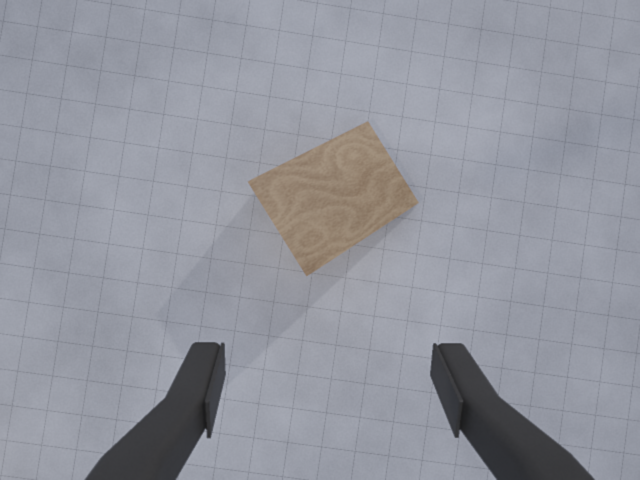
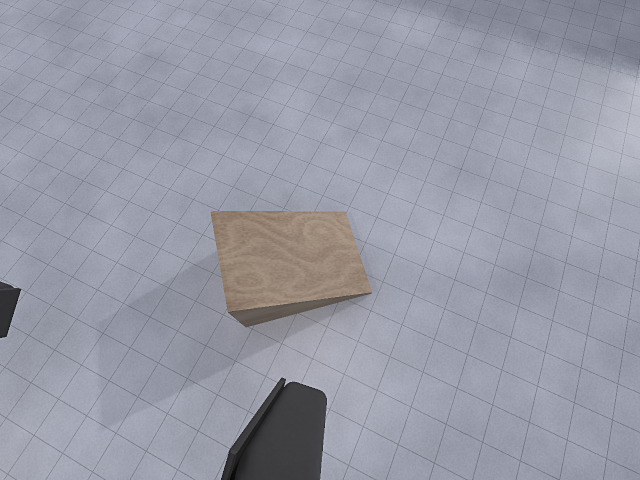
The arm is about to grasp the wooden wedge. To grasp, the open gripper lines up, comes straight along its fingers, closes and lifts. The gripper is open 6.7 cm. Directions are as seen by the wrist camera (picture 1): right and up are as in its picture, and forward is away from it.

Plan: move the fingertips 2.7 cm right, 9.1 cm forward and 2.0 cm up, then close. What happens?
A finger hits the wooden wedge on the way in.

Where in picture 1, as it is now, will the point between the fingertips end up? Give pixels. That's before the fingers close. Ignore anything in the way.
[381, 277]

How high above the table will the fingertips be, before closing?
2.2 cm

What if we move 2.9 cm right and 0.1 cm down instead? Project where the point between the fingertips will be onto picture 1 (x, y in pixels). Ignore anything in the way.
[417, 361]

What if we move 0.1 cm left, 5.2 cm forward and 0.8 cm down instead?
[325, 351]

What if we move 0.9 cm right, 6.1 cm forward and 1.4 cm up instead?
[347, 296]

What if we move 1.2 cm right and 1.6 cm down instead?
[364, 406]

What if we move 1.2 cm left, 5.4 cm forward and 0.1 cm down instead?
[297, 334]

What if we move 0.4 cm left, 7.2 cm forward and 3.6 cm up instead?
[317, 245]

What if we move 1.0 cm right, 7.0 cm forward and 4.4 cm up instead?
[349, 229]
